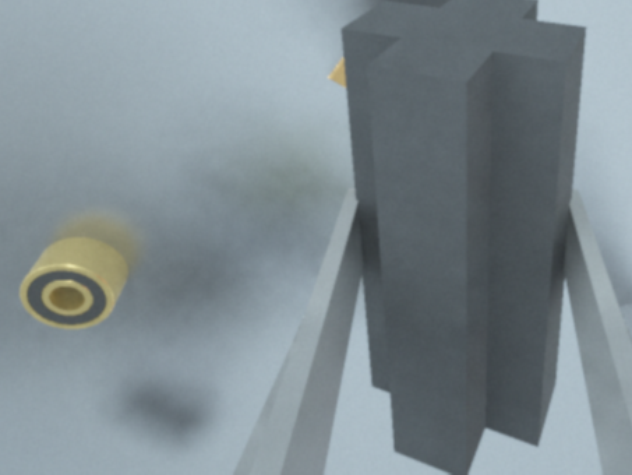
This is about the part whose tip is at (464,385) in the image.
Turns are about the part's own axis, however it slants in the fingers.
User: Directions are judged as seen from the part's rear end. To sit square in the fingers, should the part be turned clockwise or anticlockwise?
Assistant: Anticlockwise

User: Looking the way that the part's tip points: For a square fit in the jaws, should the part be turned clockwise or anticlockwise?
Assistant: Anticlockwise

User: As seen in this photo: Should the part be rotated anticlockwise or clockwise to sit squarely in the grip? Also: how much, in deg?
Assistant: 21° anticlockwise
